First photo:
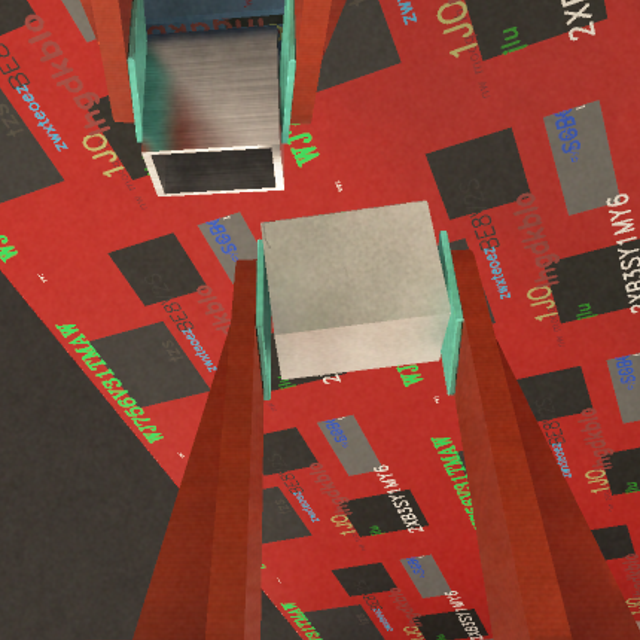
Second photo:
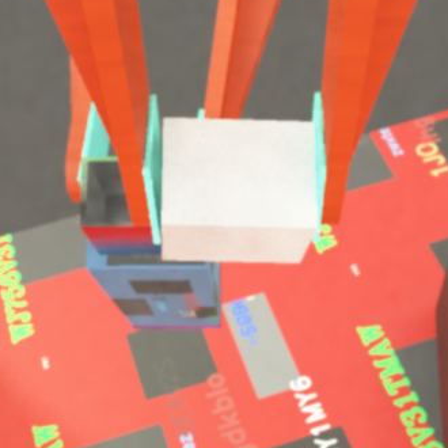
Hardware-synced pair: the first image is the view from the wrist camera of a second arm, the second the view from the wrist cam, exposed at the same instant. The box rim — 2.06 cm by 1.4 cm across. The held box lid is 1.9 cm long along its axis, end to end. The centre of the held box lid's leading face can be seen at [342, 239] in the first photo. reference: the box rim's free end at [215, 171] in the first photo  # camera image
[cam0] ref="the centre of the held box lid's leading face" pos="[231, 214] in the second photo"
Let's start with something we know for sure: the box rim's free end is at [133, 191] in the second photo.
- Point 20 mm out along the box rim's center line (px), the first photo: [214, 291]
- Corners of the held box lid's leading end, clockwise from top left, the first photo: [260, 221], [426, 198], [417, 256], [268, 275]
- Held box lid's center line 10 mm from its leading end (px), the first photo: [352, 296]
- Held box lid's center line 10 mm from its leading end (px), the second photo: [235, 193]
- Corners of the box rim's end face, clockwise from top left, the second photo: [81, 157], [186, 155], [186, 225], [79, 226]
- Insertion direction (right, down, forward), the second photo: [0.04, 0.12, 0.99]
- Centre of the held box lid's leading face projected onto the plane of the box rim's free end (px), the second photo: [232, 228]
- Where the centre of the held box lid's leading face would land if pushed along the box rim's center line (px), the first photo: [340, 188]
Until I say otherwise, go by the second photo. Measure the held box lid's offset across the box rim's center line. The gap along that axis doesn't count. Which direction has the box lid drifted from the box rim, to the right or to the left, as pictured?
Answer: It has drifted to the right.
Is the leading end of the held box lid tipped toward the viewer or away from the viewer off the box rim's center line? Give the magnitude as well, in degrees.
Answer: 2 degrees toward
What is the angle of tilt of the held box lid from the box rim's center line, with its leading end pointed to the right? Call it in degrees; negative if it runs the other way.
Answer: -6
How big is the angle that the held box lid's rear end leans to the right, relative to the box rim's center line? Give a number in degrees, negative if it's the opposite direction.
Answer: 6
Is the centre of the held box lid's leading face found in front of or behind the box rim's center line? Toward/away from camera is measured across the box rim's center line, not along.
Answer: In front
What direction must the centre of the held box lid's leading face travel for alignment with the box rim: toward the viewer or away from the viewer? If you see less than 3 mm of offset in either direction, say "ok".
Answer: Away
